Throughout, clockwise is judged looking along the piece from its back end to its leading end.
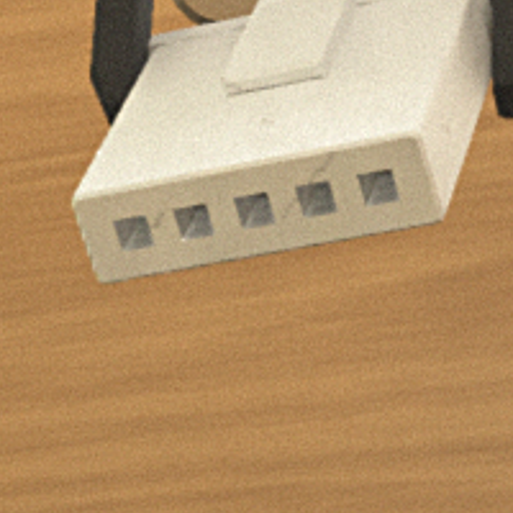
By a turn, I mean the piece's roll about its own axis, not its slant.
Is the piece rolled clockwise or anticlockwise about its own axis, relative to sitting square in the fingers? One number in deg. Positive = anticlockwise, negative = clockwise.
-10

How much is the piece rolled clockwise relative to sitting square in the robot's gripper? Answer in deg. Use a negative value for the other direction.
10
